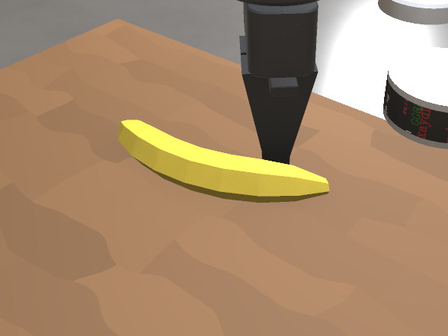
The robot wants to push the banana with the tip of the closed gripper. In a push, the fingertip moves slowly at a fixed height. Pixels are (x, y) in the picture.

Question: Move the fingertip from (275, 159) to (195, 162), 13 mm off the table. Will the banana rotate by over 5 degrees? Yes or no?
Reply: Yes
